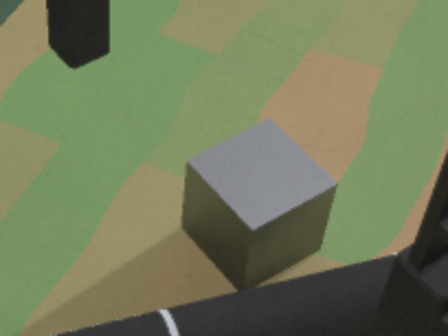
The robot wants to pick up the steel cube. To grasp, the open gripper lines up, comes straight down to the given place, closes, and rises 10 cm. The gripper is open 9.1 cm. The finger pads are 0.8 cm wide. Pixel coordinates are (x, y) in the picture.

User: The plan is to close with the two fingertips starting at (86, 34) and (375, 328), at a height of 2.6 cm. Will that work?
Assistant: No.
